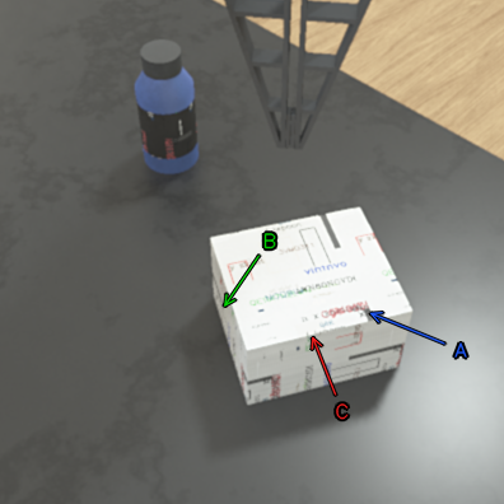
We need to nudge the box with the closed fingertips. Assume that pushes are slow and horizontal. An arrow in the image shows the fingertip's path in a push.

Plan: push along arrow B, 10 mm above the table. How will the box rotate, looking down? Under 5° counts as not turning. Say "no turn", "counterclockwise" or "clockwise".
counterclockwise
